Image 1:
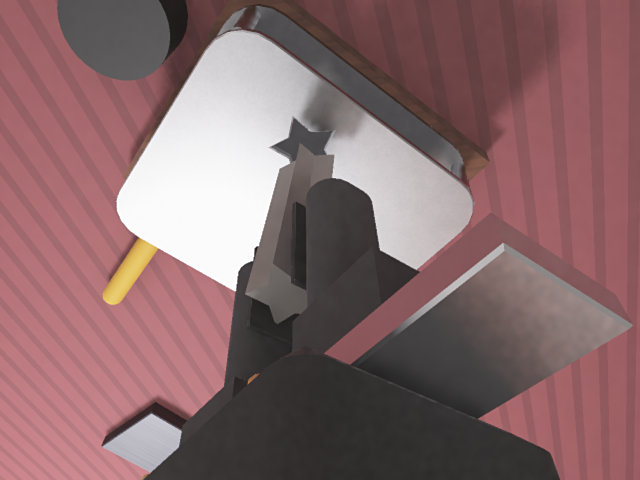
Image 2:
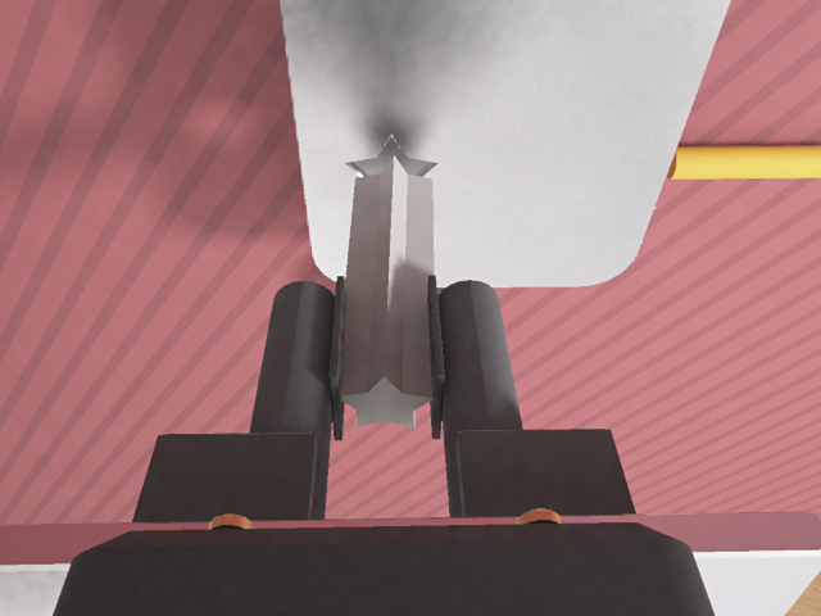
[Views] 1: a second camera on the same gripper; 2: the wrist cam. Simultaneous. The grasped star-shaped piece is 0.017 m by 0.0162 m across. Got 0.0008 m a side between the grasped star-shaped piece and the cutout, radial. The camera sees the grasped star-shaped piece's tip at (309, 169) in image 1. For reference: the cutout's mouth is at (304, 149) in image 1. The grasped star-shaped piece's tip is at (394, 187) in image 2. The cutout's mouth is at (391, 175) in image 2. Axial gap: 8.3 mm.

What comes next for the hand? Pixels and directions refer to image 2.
Tilt the grasped star-shaped piece's back end 2° to the right, pivoting on its tip. Shift the grasped star-shaped piece 3.1 mm further from the camera. Then slide it straight in.

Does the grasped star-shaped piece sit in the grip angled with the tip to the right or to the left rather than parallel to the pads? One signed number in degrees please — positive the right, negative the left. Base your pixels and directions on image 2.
2
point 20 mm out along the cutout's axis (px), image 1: (297, 183)
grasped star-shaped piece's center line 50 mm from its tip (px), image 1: (290, 277)
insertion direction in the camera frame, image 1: [0.08, -0.60, 0.80]
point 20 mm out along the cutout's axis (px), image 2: (392, 234)
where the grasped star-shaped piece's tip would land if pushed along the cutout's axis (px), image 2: (393, 164)
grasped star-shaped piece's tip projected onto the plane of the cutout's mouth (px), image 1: (312, 155)
